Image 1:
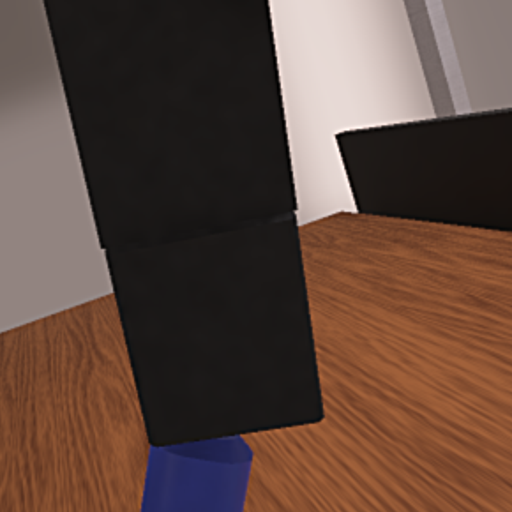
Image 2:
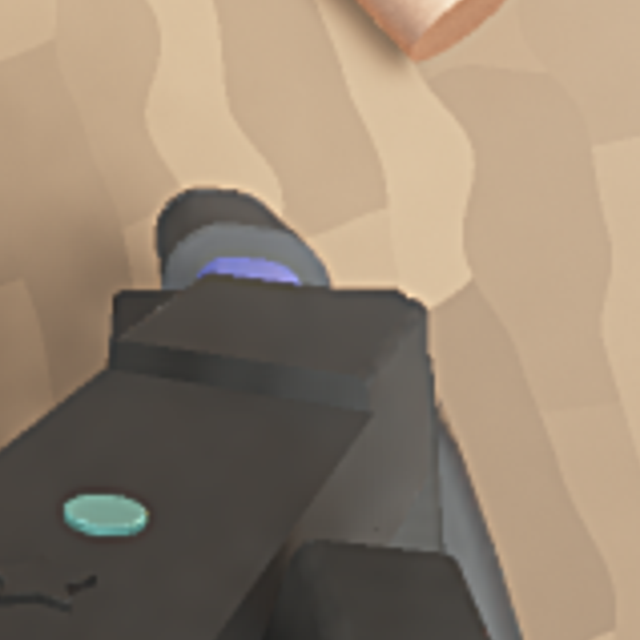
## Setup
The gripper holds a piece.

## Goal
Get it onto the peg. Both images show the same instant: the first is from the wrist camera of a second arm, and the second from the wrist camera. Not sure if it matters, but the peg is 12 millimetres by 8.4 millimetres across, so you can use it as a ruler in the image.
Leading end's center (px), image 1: (227,400)
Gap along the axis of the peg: 4.1 mm
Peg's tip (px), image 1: (204,428)
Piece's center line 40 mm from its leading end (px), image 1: (162,49)
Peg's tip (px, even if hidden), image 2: (281,358)
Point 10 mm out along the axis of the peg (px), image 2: (291,378)
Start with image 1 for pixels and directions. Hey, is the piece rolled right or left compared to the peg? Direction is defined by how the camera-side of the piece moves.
Right
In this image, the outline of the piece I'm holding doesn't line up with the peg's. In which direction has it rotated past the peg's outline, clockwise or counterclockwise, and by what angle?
Counterclockwise, 3°.
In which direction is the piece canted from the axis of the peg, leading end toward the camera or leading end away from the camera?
Away
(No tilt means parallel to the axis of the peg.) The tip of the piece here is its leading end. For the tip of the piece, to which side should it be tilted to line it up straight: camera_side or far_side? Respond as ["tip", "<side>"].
["tip", "camera_side"]
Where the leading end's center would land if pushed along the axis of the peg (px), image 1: (222,432)
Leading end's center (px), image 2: (310,373)
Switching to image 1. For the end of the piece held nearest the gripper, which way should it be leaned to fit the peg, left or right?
right
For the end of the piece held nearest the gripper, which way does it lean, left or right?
left
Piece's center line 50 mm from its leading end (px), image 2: (99,614)
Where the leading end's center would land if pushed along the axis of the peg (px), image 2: (306,365)
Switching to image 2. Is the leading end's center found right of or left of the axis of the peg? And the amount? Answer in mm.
Right, 2.0 mm
